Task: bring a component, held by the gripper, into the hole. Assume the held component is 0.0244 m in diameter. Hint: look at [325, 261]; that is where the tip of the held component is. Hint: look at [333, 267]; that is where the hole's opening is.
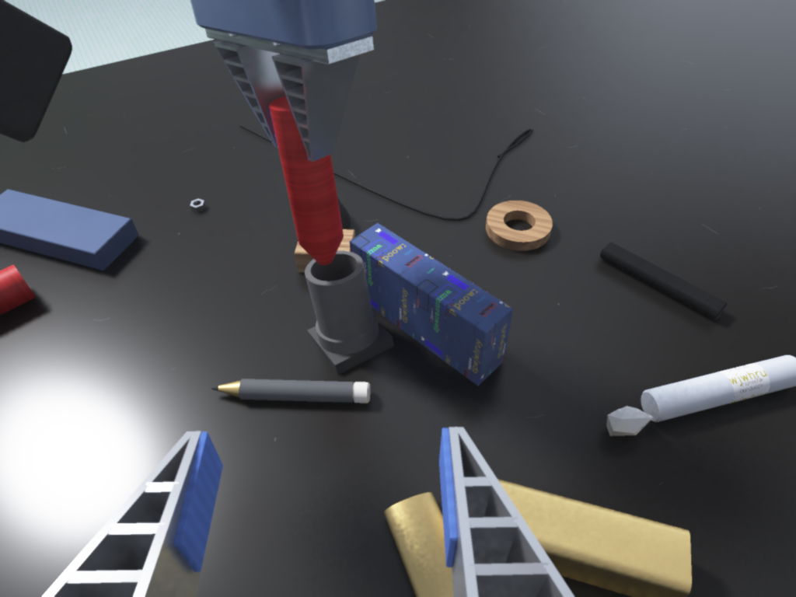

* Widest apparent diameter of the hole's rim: 47 px
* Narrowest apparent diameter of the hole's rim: 26 px
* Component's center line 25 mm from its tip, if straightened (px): [316, 222]
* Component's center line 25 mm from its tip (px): [317, 221]
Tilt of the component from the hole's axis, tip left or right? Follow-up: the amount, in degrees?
2 degrees left
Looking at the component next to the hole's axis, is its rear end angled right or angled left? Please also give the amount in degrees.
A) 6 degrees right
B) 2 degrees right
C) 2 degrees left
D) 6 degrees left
B
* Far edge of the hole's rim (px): [331, 254]
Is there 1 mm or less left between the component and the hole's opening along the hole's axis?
No
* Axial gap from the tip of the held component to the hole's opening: 6 mm
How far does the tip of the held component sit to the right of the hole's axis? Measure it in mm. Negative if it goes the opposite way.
-4
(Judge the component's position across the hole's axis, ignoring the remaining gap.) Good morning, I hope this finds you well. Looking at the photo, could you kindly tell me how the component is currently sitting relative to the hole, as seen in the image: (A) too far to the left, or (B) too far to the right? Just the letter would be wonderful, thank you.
A
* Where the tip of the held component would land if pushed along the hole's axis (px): [327, 270]
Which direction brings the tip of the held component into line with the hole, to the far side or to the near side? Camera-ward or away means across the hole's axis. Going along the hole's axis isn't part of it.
Far side
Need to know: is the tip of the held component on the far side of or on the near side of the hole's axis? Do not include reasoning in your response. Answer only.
Near side
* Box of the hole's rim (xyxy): [310, 253, 357, 281]
